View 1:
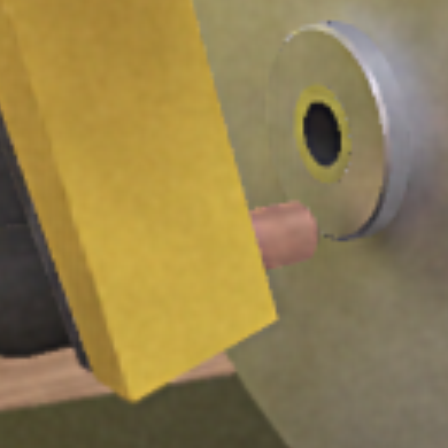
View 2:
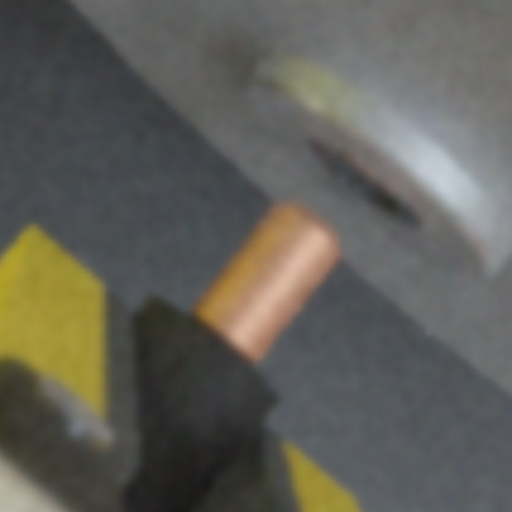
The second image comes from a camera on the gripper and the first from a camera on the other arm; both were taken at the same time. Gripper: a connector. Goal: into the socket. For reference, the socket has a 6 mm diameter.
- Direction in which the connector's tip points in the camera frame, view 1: [0.84, -0.19, 0.51]
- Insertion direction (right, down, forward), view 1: [0.84, -0.19, 0.51]
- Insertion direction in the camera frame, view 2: [0.64, -0.75, 0.17]
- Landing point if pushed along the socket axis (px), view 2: (336, 193)
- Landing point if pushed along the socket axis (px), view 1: (327, 225)
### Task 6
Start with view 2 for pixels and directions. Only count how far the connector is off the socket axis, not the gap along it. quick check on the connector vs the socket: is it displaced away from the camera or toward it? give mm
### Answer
away from the camera, 8 mm
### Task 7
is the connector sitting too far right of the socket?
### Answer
no
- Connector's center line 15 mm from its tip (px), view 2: (176, 394)
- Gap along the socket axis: 2 mm
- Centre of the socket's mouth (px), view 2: (364, 182)
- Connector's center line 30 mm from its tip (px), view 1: (4, 295)
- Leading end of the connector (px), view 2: (315, 220)
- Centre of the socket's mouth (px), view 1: (322, 134)
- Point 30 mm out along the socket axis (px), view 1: (20, 190)
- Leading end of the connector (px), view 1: (306, 229)
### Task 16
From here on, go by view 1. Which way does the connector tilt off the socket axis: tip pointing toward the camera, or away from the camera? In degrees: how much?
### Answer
0 degrees
